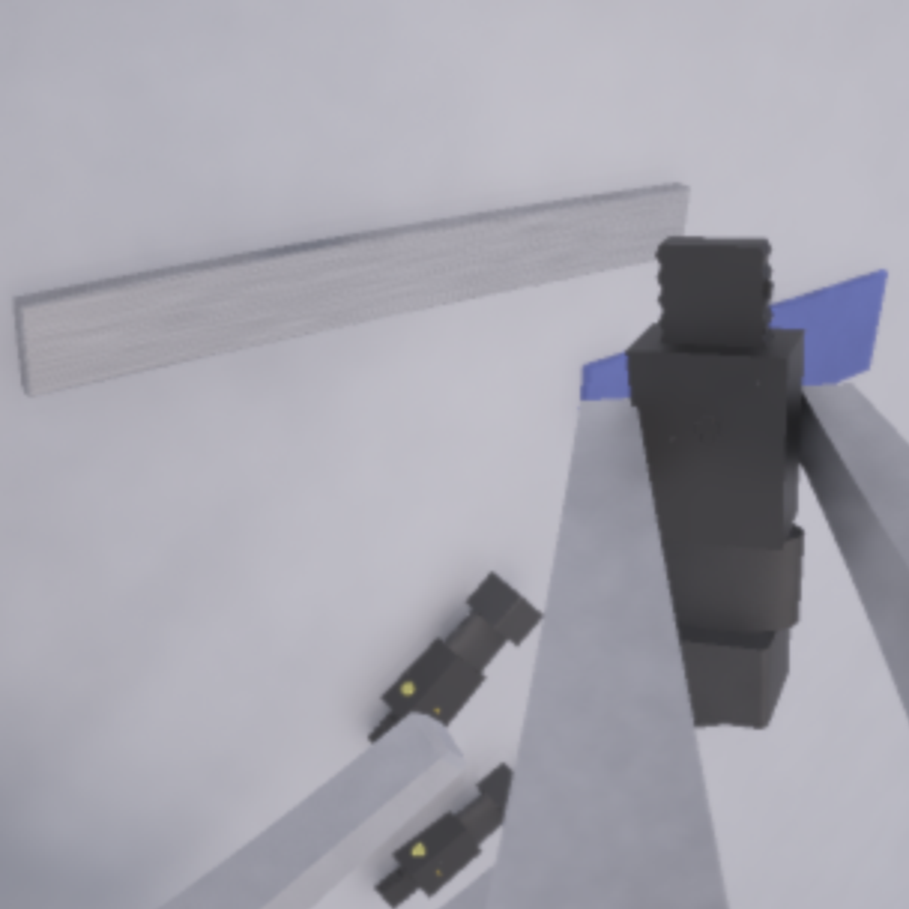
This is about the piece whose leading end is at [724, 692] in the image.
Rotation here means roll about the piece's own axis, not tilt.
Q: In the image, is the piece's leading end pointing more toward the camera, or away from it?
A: Away
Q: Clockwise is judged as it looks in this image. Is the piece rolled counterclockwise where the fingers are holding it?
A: No
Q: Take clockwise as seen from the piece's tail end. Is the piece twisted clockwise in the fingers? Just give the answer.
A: Yes
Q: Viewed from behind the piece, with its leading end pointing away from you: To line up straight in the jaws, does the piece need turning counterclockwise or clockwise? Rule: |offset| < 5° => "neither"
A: Counterclockwise
